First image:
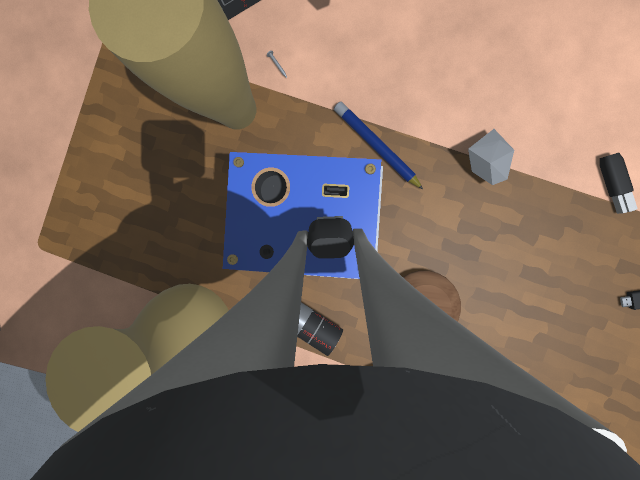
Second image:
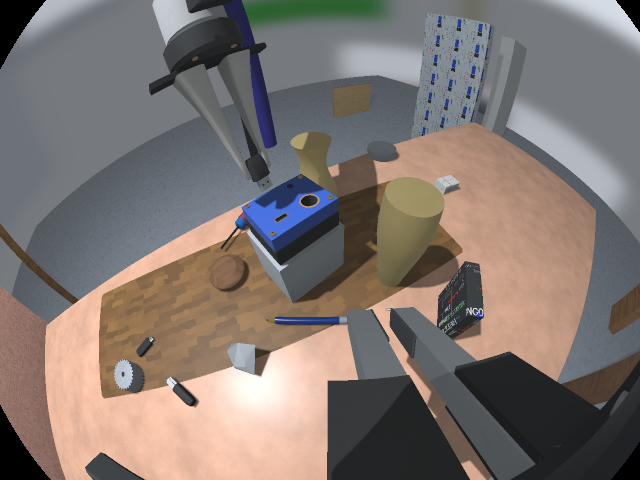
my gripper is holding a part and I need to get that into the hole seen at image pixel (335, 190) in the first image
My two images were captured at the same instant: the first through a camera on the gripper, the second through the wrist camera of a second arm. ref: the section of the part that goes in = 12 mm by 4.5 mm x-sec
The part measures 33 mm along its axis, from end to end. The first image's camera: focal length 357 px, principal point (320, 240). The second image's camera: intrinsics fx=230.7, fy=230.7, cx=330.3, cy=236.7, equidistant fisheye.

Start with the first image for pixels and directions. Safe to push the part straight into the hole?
No. Swing the part's top 3° to the left and 20° toward the top of the picture, pivoting on its tip. Turn it 6° clockwise, as seen from its top. Shift the part 1.8 mm to the right and 17.3 mm toward the top of the picture. Then push it straight in.
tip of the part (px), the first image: (330, 220)
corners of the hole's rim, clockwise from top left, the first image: (324, 185), (347, 186), (346, 196), (323, 194)
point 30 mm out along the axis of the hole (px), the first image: (333, 182)
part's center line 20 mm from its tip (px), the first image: (330, 235)
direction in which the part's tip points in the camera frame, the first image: [0.02, -0.36, 0.93]
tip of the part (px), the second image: (267, 188)
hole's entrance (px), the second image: (281, 217)
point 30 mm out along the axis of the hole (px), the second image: (275, 194)
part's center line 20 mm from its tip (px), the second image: (258, 169)
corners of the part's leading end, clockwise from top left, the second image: (261, 191), (270, 184), (273, 185), (263, 191)
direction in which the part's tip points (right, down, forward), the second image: [0.31, 0.75, 0.58]
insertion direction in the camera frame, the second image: [0.03, 0.64, 0.77]
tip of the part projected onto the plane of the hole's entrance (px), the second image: (272, 208)
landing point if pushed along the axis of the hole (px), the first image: (332, 223)
